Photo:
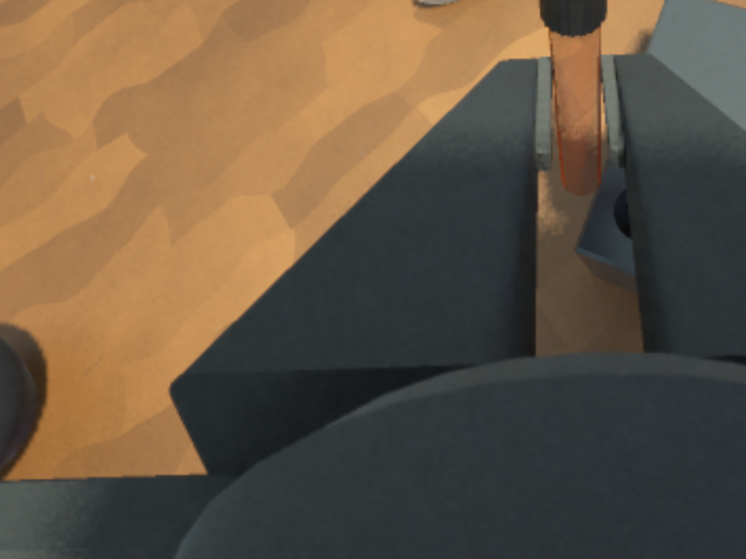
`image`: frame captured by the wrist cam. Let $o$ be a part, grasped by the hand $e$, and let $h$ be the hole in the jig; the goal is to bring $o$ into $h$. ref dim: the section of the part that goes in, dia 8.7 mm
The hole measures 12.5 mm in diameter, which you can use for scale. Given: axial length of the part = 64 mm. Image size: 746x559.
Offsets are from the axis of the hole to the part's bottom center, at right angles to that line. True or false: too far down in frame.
False
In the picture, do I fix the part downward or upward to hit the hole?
Fix it downward in the picture.
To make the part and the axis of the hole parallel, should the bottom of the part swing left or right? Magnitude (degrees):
right, 6 deg
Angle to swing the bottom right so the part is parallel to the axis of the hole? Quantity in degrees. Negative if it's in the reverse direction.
6
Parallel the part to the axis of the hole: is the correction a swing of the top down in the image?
yes
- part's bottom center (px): (581, 178)
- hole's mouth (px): (641, 212)
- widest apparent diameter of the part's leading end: 36 px
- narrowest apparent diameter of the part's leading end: 33 px
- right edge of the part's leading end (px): (599, 179)
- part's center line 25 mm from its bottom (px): (578, 113)
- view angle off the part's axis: 29 deg
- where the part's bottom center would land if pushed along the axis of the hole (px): (586, 189)
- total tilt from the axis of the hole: 16 deg
